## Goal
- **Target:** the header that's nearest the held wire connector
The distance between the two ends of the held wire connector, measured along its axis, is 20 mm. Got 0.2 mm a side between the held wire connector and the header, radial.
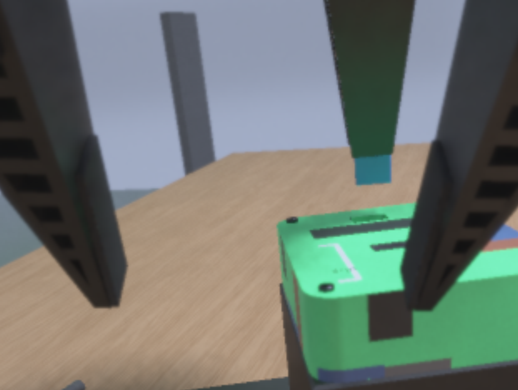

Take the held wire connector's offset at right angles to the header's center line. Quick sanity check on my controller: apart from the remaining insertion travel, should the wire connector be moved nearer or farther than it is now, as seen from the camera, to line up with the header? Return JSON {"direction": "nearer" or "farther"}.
{"direction": "nearer"}
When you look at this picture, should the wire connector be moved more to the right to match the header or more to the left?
left
